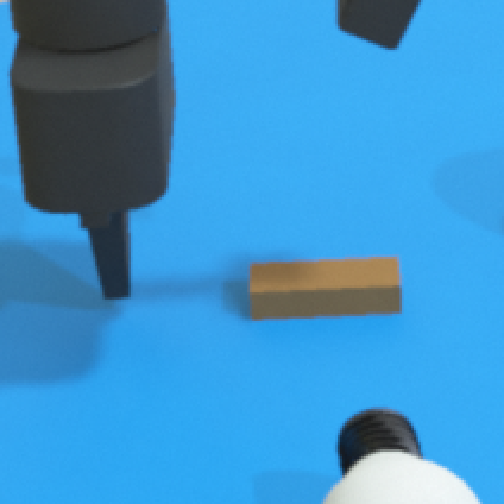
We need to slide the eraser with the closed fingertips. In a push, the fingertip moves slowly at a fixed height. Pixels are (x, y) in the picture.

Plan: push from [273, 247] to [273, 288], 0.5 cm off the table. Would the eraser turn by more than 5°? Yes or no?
Yes
